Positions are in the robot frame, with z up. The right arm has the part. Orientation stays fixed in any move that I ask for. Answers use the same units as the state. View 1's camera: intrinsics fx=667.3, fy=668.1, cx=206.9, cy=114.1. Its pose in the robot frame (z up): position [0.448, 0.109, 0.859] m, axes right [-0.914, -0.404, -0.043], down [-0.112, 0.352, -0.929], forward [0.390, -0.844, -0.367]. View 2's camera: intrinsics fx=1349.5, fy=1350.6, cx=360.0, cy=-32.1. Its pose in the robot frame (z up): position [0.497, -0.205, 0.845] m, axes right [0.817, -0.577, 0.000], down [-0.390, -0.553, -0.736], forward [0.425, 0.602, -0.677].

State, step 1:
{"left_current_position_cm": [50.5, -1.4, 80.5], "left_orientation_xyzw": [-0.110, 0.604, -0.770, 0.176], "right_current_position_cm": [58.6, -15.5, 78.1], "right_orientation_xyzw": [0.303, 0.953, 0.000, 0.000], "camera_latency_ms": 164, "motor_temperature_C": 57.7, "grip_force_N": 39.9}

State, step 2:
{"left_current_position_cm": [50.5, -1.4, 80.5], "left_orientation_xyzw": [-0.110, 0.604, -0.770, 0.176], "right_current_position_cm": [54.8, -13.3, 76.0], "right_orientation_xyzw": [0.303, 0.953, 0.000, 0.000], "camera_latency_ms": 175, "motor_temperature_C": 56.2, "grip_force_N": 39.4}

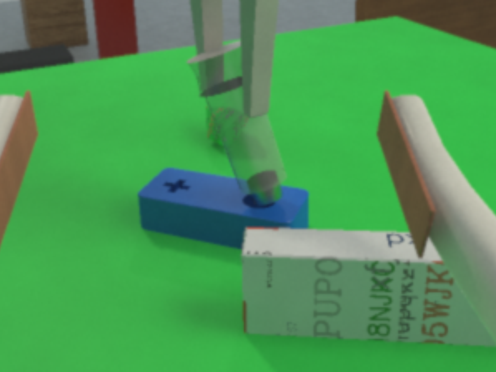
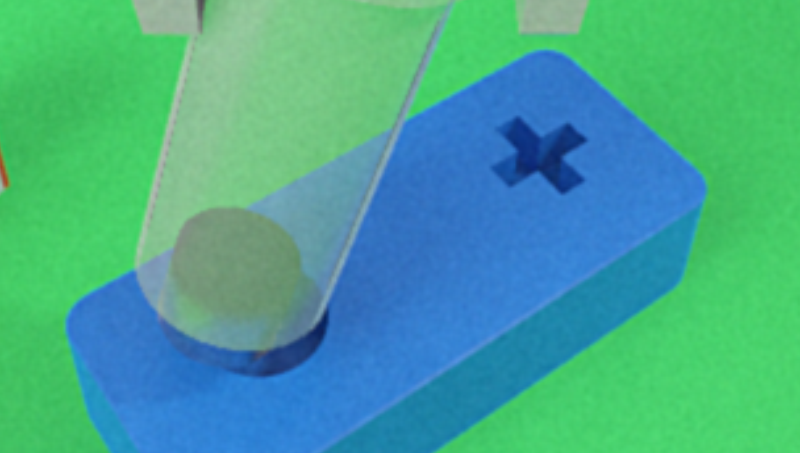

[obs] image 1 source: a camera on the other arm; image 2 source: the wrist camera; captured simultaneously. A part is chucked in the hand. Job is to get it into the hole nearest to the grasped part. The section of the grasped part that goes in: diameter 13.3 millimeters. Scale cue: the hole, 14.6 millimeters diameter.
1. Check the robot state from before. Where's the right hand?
[54.8, -13.3, 76.0]
